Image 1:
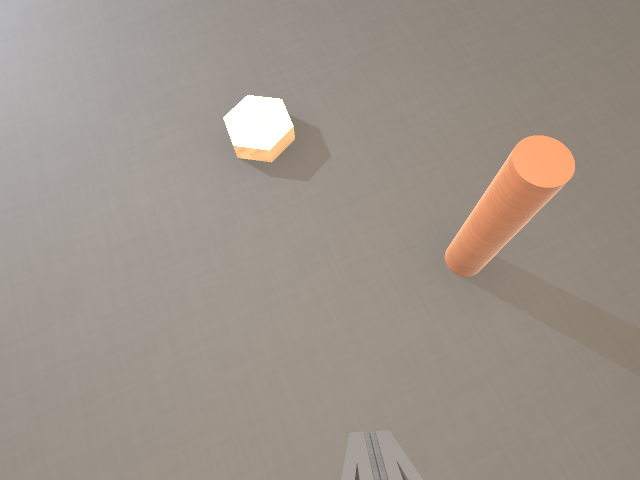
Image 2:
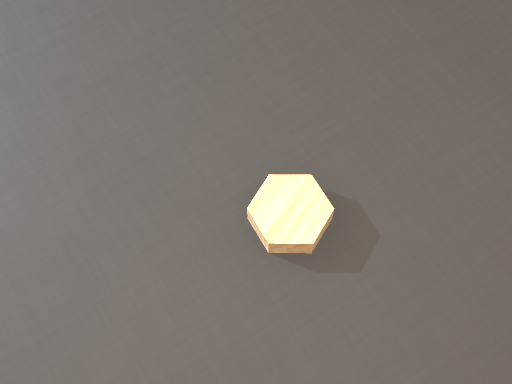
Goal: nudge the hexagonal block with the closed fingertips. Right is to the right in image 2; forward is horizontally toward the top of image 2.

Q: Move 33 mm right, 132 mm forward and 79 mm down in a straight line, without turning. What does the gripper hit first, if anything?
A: The cylinder
